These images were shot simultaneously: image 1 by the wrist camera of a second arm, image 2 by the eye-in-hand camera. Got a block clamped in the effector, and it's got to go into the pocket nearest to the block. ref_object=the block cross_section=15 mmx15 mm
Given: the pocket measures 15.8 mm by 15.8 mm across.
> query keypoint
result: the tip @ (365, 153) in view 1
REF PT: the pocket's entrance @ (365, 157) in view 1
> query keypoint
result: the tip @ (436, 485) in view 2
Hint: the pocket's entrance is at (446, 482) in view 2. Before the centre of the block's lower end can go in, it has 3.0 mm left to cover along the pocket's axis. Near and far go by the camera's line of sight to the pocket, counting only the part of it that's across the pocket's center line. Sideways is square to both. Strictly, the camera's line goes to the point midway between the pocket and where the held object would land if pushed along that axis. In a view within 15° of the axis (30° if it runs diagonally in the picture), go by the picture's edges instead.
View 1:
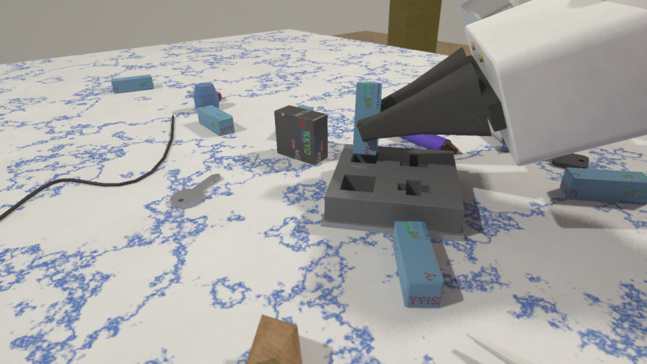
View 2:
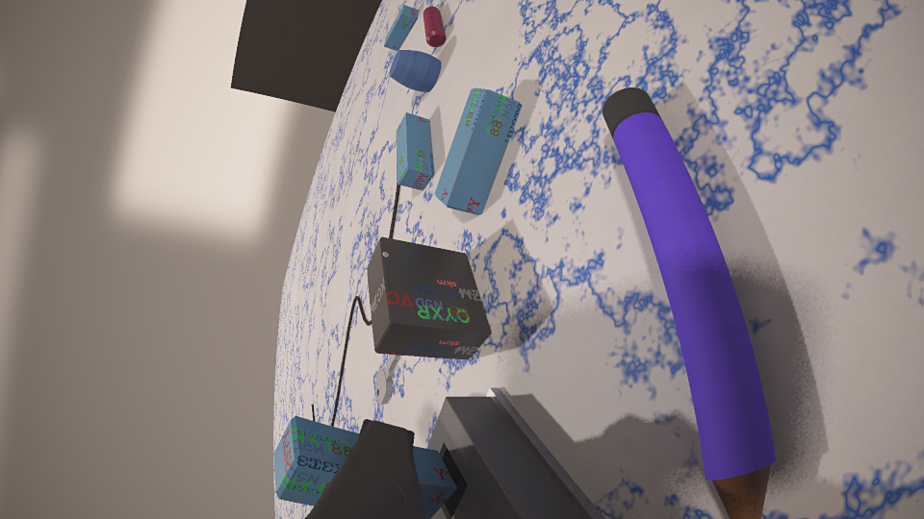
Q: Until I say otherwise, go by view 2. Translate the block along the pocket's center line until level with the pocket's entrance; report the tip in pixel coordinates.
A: (445, 485)

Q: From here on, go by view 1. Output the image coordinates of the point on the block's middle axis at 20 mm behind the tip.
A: (367, 123)

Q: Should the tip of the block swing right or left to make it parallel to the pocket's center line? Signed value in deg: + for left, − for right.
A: -1

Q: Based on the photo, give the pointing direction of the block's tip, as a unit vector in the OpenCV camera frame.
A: [-0.04, 0.97, 0.22]

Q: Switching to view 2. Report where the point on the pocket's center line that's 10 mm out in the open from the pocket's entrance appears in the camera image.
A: (414, 485)

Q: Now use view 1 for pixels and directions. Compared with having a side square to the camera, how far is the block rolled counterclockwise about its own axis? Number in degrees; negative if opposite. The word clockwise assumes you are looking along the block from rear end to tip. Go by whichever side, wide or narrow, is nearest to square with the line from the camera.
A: -5

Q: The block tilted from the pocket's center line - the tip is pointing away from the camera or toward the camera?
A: Toward

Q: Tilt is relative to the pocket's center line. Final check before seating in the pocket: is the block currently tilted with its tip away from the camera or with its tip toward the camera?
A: It is tilted with its tip 16° toward the camera.

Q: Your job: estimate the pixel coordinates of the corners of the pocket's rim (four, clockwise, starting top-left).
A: (354, 151), (378, 153), (376, 163), (351, 161)

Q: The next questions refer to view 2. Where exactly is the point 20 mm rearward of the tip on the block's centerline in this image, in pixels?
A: (375, 476)

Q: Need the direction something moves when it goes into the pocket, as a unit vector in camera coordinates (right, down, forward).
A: [0.87, 0.16, 0.46]

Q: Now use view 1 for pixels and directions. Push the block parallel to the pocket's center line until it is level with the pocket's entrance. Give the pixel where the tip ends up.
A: (365, 157)

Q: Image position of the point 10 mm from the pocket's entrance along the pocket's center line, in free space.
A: (365, 143)
